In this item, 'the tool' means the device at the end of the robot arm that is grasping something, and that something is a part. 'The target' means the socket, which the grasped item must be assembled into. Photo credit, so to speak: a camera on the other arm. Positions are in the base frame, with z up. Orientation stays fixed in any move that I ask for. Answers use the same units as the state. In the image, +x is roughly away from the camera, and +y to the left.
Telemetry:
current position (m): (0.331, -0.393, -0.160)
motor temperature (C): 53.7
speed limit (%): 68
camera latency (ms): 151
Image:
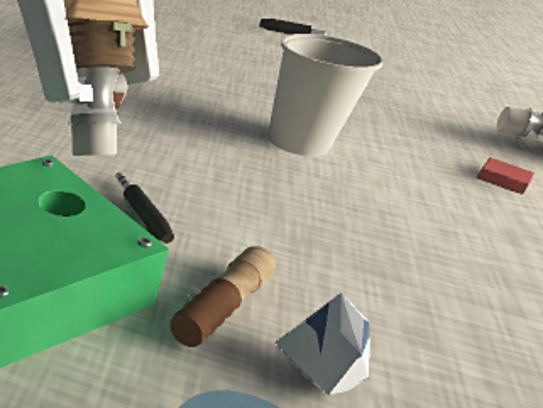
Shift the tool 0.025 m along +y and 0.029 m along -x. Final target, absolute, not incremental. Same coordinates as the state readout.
(0.302, -0.368, -0.160)
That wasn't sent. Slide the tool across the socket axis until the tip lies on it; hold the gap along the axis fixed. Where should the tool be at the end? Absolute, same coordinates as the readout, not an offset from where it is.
(0.339, -0.386, -0.160)
